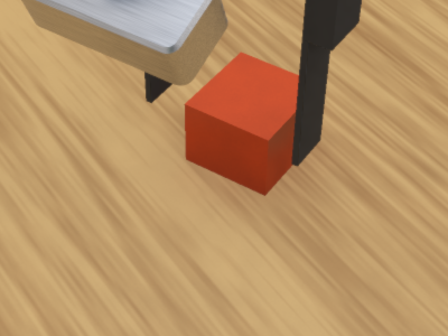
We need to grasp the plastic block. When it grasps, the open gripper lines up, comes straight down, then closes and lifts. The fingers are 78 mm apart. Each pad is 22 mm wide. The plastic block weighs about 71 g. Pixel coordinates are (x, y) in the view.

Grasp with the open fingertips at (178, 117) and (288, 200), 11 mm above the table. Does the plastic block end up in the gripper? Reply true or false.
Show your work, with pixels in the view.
Way in: clear.
The fingers overlap it by 24 mm from their tips.
Width at the pads: 49 mm
Once gripped, the pads press on it about 10° from head-on.
Weight: about 71 g
Center of mass: (252, 122), 20 mm horizontally from the middle of where it's gripped
The pads can hold that.
Answer: true
